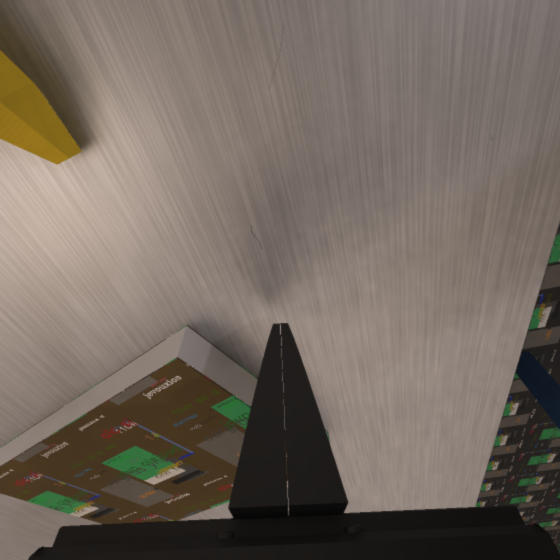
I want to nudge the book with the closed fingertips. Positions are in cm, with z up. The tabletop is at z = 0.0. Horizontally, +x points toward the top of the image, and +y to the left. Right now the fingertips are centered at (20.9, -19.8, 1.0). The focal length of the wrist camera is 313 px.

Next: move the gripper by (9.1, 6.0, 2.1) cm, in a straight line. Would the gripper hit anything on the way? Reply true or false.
false
